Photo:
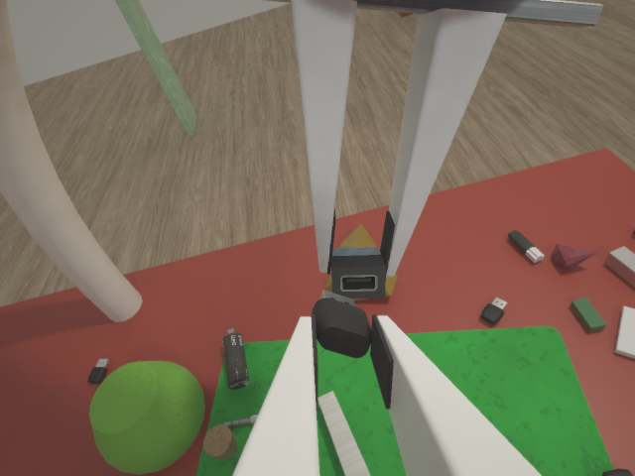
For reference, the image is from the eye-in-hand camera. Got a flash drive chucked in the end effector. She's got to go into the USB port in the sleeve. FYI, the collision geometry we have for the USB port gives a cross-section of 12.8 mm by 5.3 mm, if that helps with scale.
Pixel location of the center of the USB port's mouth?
(358, 283)
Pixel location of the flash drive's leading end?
(336, 299)
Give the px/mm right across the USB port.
2.6
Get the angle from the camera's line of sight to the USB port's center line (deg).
25°
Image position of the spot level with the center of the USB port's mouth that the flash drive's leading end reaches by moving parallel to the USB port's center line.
(335, 287)
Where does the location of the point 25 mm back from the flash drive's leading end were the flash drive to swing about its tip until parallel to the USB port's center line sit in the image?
(339, 336)
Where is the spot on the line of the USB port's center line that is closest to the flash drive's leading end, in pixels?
(361, 295)
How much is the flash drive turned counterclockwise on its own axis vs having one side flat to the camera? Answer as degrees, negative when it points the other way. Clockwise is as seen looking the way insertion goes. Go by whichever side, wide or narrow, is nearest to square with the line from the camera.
-31
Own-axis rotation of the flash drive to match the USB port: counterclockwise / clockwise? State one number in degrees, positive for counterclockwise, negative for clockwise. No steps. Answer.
22
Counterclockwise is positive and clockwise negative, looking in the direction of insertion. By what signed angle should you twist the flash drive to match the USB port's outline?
+22°
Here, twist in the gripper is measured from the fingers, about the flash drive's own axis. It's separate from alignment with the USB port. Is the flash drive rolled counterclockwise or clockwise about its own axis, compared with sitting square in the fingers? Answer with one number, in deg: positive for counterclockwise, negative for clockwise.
-20
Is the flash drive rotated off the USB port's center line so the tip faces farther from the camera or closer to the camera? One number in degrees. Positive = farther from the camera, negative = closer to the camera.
1
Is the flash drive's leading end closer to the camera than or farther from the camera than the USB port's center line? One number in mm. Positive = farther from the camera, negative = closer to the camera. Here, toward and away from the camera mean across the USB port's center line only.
1
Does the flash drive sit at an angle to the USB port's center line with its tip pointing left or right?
Left
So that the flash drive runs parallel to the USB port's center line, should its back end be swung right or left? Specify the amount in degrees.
Left, 3°
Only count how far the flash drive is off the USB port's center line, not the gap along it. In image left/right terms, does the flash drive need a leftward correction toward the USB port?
No
